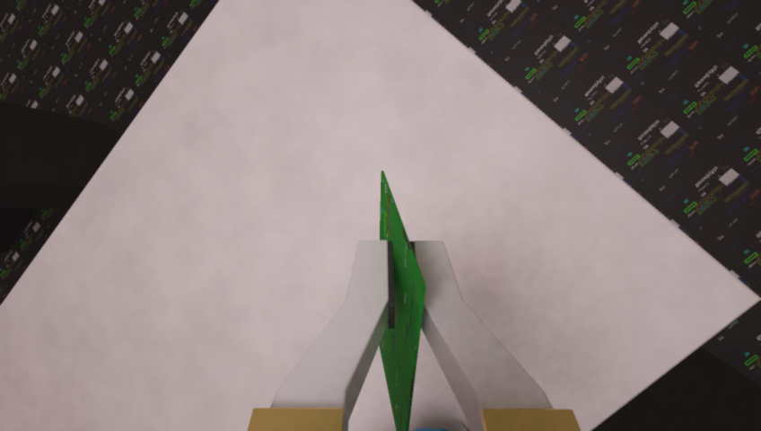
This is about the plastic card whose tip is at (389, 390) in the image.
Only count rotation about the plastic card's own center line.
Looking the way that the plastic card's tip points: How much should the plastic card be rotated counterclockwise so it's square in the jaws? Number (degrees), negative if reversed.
-10
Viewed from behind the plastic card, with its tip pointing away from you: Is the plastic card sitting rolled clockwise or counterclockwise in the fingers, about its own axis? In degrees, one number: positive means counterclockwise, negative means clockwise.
10
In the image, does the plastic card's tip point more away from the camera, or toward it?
Away
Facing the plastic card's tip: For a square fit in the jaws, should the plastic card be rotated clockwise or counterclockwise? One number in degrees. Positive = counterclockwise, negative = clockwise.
10
